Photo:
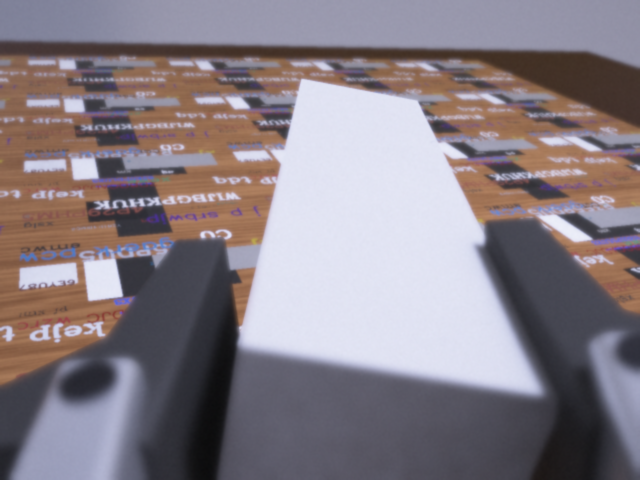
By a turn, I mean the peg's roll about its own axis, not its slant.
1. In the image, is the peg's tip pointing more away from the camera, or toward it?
Away

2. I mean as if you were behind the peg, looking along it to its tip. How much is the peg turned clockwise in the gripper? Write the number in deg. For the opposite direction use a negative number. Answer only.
15
